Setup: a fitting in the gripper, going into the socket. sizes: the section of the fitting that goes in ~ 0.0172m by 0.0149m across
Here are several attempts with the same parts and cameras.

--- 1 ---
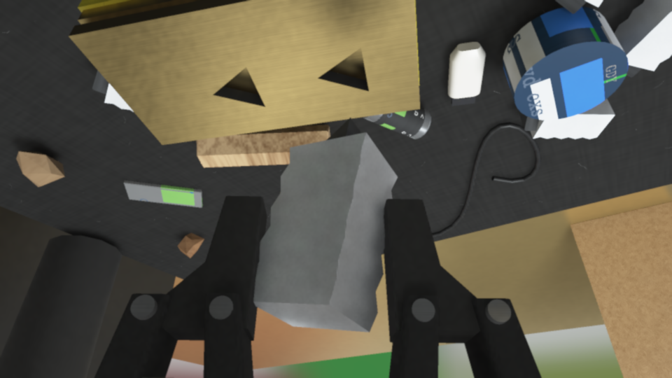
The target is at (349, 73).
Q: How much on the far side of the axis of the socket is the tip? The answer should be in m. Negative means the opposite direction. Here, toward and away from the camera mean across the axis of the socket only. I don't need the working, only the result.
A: -0.0029
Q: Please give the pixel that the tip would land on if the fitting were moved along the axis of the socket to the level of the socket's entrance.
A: (347, 66)
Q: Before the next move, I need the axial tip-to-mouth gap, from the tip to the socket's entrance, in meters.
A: 0.0302 m

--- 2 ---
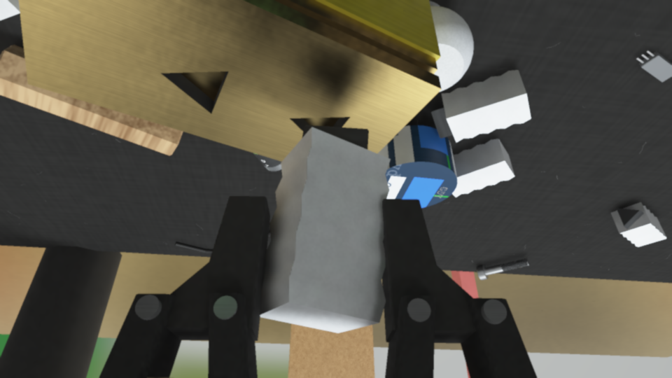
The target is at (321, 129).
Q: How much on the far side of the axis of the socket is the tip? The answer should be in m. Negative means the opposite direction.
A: -0.0091
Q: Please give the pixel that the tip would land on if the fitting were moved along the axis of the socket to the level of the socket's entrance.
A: (336, 108)
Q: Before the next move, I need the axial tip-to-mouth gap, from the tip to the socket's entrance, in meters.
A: 0.0109 m

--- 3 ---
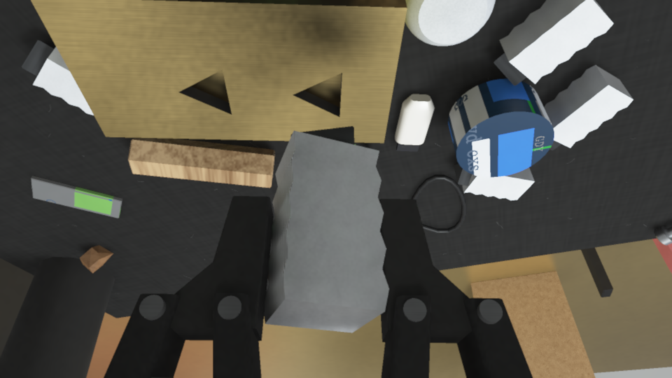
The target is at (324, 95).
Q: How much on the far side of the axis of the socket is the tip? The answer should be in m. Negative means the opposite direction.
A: -0.0046
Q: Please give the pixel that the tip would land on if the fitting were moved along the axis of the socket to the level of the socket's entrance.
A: (326, 84)
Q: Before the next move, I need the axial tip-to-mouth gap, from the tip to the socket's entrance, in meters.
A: 0.0252 m

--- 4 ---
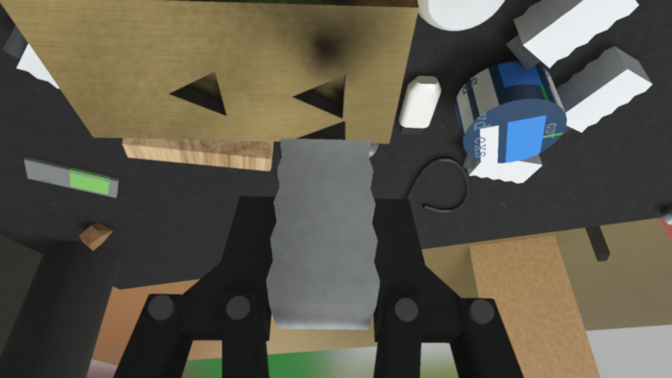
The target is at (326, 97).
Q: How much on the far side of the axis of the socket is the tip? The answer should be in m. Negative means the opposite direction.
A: 0.0000
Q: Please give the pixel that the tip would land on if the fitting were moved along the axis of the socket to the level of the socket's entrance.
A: (326, 97)
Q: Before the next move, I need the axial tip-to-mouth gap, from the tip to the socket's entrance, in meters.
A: 0.0167 m

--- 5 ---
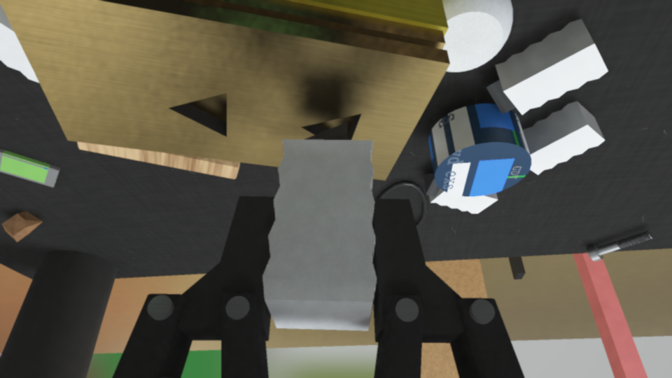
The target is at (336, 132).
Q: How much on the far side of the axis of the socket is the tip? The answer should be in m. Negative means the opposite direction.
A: -0.0027
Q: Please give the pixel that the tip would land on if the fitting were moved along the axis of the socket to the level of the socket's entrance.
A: (329, 125)
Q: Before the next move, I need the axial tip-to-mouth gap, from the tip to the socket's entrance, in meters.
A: 0.0063 m

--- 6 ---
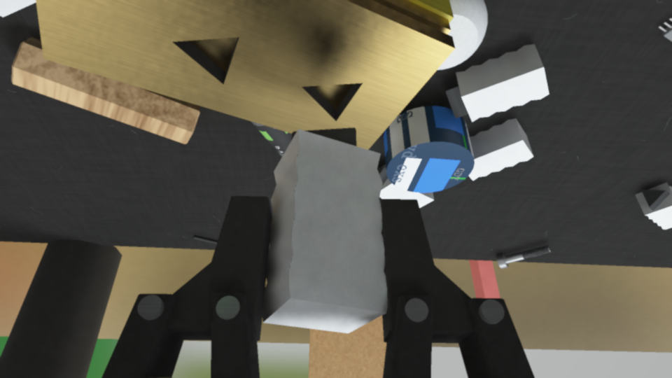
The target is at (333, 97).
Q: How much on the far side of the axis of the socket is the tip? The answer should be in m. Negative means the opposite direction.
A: -0.0012
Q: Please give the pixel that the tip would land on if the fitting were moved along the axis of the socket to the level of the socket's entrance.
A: (326, 94)
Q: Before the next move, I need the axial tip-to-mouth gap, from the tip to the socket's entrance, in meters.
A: 0.0179 m

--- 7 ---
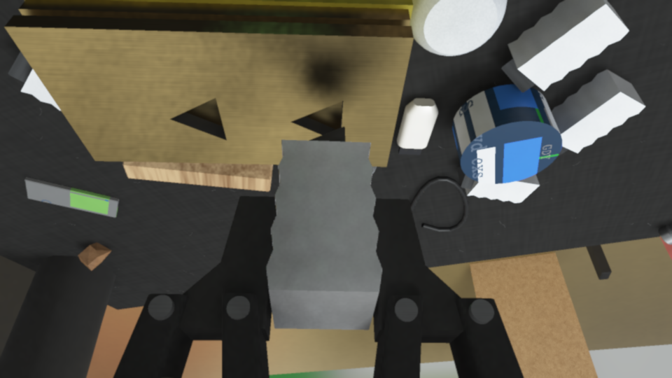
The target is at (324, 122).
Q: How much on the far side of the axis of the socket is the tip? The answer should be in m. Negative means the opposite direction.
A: -0.0026
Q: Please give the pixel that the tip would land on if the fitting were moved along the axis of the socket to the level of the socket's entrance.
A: (326, 116)
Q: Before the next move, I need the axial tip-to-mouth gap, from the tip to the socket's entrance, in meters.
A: 0.0126 m

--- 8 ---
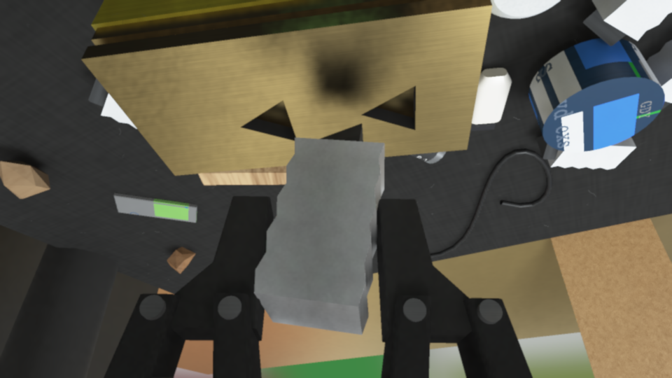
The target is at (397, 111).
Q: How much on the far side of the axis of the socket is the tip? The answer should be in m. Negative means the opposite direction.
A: 0.0004
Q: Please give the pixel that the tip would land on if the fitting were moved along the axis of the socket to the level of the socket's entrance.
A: (345, 116)
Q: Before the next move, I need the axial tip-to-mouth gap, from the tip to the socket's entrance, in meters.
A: 0.0102 m
